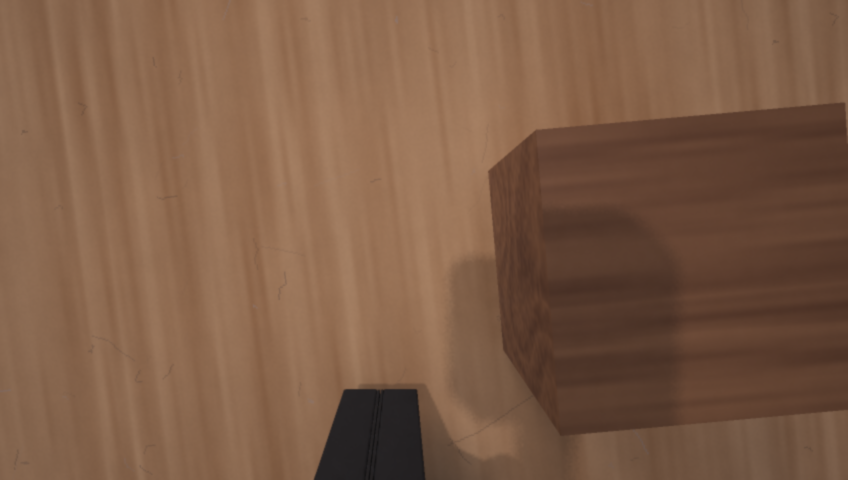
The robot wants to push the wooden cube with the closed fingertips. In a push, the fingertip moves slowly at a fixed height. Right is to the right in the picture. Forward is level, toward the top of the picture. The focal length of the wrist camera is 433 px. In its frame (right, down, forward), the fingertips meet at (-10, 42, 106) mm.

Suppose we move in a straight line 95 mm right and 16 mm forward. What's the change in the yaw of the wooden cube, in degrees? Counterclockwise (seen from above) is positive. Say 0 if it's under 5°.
0

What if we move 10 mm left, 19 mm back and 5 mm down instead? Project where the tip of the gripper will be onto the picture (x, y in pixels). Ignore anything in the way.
(346, 472)

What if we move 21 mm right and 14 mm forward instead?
(468, 354)

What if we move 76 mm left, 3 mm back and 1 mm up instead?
(65, 425)
